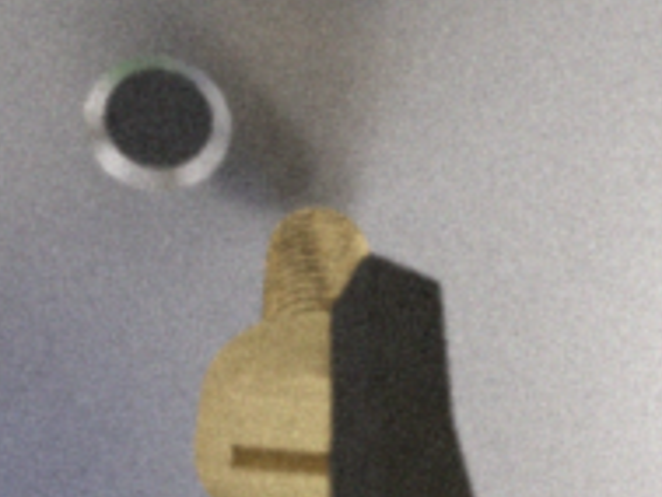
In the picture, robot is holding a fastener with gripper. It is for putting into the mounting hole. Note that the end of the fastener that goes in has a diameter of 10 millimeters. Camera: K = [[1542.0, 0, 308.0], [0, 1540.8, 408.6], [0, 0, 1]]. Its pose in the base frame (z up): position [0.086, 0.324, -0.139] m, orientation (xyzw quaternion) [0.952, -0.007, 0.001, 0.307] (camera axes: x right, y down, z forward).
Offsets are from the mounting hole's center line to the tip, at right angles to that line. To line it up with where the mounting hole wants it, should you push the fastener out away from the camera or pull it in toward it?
Pull in

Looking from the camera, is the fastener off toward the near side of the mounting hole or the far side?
Far side

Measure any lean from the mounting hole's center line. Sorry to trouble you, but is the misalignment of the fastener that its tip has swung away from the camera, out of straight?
No

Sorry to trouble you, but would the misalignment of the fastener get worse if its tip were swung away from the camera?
No

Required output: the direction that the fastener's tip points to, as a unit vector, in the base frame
[0.02, 0.03, -1.00]

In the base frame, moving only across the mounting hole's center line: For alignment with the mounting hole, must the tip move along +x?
No

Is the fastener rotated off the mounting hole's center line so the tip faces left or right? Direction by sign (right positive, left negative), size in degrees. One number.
1

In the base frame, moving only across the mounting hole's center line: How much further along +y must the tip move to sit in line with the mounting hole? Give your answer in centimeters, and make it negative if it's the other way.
1.03
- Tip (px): [317, 250]
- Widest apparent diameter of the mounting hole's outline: 113 px
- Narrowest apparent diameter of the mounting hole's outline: 101 px
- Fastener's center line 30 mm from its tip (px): [312, 445]
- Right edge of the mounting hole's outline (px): [213, 129]
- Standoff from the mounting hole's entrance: 0.61 cm
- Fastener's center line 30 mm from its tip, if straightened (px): [321, 437]
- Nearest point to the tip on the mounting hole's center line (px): [152, 154]
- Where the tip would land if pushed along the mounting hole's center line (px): [316, 219]
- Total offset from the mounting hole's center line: 1.83 cm
